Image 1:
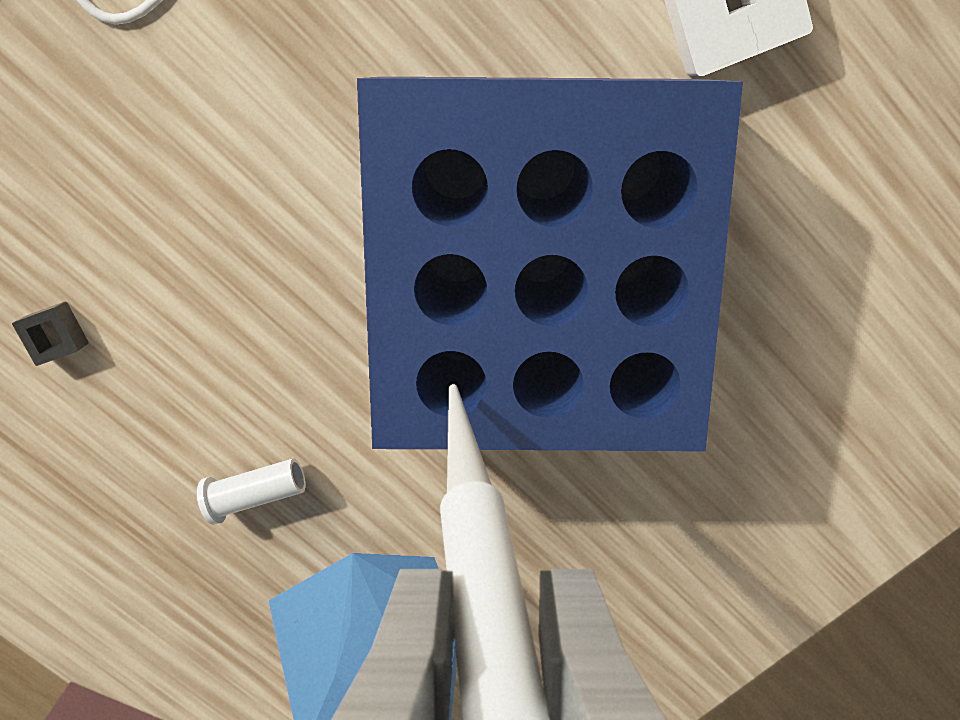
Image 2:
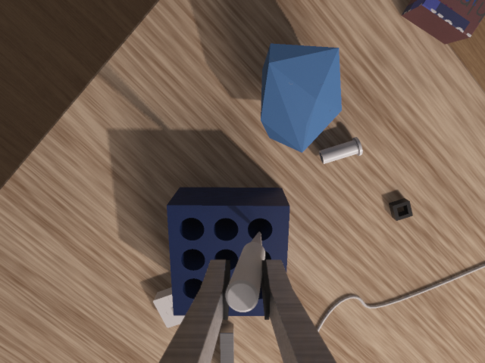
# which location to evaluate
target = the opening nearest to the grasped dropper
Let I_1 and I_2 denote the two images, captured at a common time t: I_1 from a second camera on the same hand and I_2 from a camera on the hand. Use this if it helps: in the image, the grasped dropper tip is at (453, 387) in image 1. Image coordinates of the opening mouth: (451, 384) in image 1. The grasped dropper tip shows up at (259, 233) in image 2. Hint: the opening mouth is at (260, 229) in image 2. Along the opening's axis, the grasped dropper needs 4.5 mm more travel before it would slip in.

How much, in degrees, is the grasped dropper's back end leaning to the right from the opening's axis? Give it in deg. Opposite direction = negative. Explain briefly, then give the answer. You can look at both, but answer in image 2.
Tip at (259, 233)
50 mm back along its center line: (253, 255)
If it were straight, that would be at (263, 270)
The difference has a component of 8.5 px to the left
At about 1.79 px/mm, that's 8.5 / 1.79 = 4.7 mm
Its back end leans asin(4.7 / 50) = 5° that way, so its tip points to the right
Answer: -5
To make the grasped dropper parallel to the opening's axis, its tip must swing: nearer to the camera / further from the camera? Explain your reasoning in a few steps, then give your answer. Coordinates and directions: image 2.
Tip at (259, 233)
50 mm back along its center line: (253, 255)
If it were straight, that would be at (263, 270)
The difference has a component of 15.6 px nearer to the camera
At about 1.6 px/mm, that's 15.6 / 1.6 = 9.8 mm
Its back end leans asin(9.8 / 50) = 11° that way, so its tip points further from the camera
Answer: nearer
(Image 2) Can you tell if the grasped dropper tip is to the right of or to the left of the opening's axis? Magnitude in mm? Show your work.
Tip at (259, 233), opening at (260, 229)
Gap along the axis ≈ 4.5 mm
Pushed straight in, it lands at (259, 230)
Its miss has a component of 1.1 px to the left
Scale that way ≈ 1.37 px/mm
Offset = 1.1 / 1.37 = 0.8 mm
Answer: 0.8 mm left
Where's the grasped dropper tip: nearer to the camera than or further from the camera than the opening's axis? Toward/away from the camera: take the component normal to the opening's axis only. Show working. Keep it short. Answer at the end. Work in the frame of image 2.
Image 2: tip at (259, 233), opening at (260, 229)
Image 1: tip at (453, 387), opening at (451, 384)
Let g be the gap along the axis, d the offset away from image 2's camera, and s the offset to the right in image 2
s ≈ -0.8 mm
In image 2 it looks 2.4 mm out along the axis: 0.41 g + 0.91 d = 2.4
In image 1 it looks 0.9 mm out along the axis: 0.36 g - 0.9 d + 0.23 s = 0.9
Solving: g = 4.5 mm, d = 0.6 mm
Answer: further
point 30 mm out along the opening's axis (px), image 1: (445, 431)
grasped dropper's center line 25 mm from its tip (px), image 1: (462, 445)
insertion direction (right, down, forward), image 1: [0.00, -0.33, 0.94]
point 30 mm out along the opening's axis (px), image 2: (262, 249)
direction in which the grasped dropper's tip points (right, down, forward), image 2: [0.12, -0.08, 0.99]
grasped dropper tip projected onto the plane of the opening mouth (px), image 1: (454, 381)
